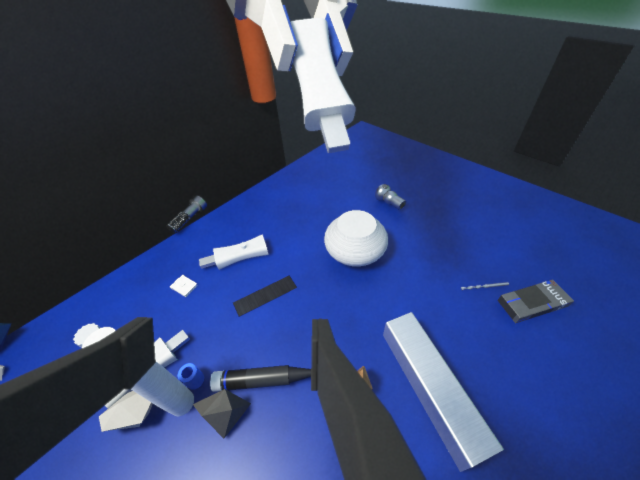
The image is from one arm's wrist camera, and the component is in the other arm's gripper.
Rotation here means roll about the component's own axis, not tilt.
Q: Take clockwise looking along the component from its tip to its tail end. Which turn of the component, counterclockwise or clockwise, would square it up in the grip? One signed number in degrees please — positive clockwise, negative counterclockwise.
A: 17
